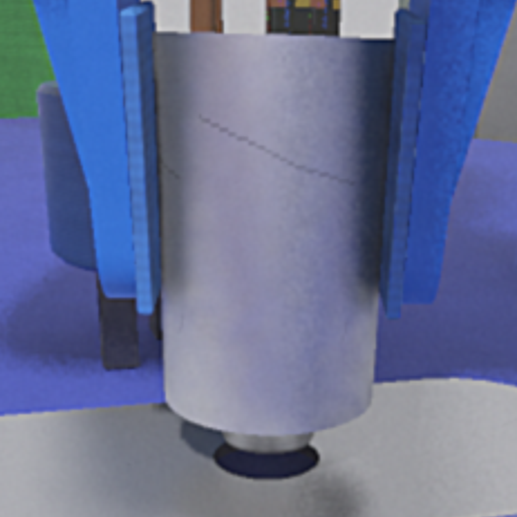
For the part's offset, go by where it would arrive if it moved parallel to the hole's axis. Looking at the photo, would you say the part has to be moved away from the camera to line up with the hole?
No
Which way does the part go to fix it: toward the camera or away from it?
Toward the camera, 2.6 mm.
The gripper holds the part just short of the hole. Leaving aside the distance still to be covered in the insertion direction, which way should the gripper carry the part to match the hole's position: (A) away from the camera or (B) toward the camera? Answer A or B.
B
